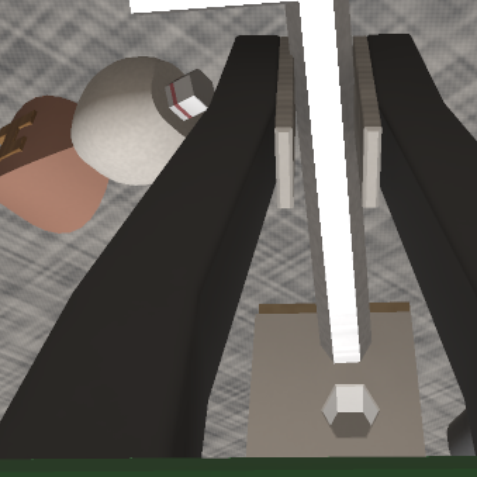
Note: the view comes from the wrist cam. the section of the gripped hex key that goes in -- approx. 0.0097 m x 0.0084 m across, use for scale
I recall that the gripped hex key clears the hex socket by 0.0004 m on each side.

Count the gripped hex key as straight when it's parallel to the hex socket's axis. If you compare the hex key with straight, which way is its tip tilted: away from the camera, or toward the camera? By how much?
Toward the camera, 14 degrees

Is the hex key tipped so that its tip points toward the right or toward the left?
Its tip points toward the right.

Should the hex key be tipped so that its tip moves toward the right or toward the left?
Its tip should move toward the left.

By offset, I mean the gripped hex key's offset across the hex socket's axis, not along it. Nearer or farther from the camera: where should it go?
nearer

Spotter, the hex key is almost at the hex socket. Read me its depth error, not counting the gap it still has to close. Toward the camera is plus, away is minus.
-7 mm

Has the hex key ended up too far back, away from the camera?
Yes
